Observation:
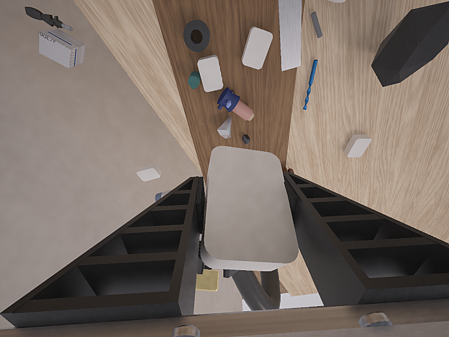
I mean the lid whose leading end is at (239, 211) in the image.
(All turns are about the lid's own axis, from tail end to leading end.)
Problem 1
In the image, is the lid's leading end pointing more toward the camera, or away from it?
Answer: Away
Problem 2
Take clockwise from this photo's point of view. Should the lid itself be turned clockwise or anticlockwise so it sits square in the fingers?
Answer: Anticlockwise
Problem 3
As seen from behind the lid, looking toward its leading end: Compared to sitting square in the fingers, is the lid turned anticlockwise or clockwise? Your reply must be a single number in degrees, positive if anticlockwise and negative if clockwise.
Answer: -4
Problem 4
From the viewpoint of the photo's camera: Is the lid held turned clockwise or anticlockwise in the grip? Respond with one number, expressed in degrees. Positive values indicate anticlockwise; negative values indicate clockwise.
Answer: -4
